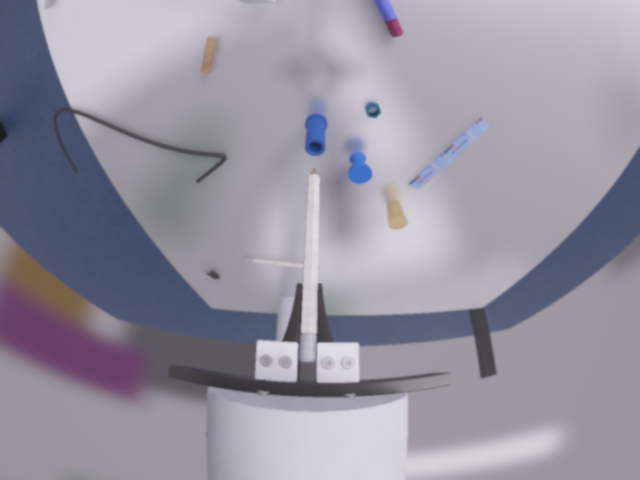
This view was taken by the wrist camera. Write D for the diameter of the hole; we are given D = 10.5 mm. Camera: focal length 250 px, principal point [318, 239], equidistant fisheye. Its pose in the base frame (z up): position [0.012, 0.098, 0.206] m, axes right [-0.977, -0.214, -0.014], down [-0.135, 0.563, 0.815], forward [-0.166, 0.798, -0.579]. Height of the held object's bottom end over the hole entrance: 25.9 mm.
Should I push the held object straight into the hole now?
Yes. It's lined up and straight, so slide it straight in.
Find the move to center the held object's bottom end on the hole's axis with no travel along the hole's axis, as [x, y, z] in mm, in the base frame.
[0.0, 0.0, 0.0]
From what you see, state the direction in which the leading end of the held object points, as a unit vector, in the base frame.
[0.00, 0.00, -1.00]
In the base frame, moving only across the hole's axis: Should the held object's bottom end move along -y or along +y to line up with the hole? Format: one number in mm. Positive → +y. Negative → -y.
0.0
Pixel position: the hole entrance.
[315, 147]
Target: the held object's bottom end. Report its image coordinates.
[314, 168]
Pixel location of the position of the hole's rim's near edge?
[315, 142]
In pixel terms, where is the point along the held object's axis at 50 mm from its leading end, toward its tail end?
[312, 223]
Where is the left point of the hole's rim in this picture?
[308, 147]
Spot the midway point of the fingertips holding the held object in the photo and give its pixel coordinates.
[309, 284]
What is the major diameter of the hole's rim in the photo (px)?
14 px
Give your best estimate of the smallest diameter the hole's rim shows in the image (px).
11 px
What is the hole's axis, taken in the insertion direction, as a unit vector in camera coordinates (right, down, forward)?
[0.01, -0.82, 0.58]
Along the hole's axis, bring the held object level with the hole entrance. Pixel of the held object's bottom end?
[315, 147]
